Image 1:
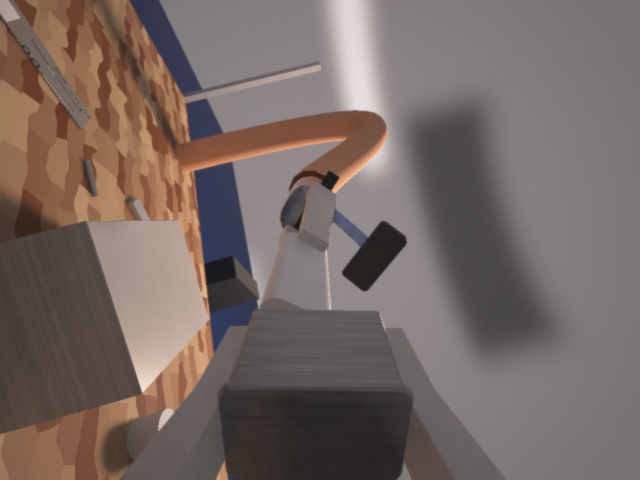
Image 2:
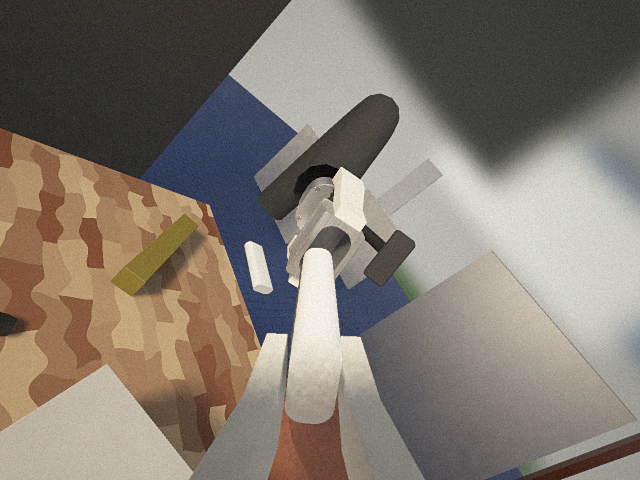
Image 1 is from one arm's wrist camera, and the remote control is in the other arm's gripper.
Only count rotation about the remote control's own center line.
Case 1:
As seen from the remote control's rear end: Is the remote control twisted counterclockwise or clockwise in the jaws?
Clockwise
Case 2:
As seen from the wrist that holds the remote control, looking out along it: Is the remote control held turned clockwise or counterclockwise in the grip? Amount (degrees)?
Clockwise, 4.4 deg
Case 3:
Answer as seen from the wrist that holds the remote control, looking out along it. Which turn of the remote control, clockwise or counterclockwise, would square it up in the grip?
Counterclockwise
